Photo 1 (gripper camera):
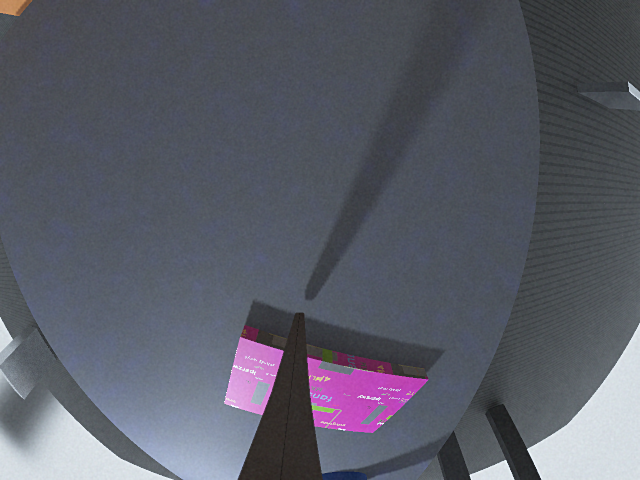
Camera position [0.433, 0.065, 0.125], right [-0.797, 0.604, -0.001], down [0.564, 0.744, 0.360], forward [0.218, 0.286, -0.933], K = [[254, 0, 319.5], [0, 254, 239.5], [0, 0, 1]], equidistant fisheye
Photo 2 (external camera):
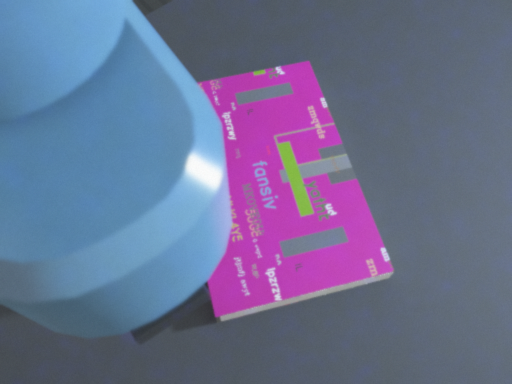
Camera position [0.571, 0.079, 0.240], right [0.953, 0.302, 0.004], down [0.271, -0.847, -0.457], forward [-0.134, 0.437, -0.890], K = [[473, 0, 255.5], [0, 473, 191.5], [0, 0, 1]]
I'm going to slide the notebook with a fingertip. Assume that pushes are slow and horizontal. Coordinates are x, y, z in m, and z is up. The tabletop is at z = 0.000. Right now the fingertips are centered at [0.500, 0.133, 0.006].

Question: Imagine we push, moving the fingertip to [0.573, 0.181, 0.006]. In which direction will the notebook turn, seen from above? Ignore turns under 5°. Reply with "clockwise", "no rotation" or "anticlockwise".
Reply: anticlockwise
